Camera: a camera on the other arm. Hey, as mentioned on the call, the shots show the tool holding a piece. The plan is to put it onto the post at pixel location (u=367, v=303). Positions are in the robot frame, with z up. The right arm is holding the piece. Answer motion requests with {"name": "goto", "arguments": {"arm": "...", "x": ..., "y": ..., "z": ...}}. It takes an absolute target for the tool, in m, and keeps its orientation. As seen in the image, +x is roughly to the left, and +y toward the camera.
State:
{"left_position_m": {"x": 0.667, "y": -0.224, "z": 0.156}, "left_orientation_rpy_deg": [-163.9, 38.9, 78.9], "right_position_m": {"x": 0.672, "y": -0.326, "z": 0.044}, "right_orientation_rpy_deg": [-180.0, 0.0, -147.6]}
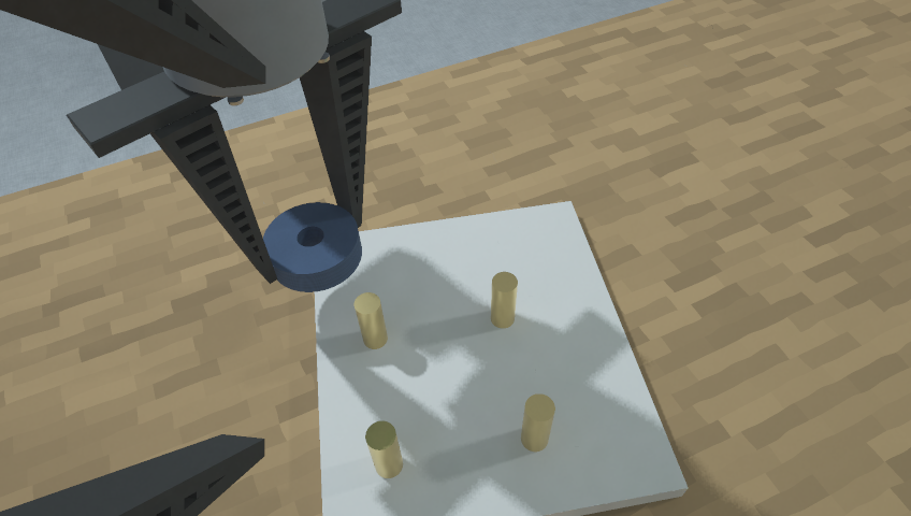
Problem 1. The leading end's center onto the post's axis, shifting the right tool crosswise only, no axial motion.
{"name": "goto", "arguments": {"arm": "right", "x": 0.650, "y": -0.293, "z": 0.044}}
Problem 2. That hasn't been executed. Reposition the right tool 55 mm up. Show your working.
Now at {"x": 0.672, "y": -0.326, "z": 0.044}
Move by {"x": 0.000, "y": 0.000, "z": 0.055}
x: 0.672 + 0.000 = 0.672
y: -0.326 + 0.000 = -0.326
z: 0.044 + 0.055 = 0.099
Final answer: {"name": "goto", "arguments": {"arm": "right", "x": 0.672, "y": -0.326, "z": 0.099}}
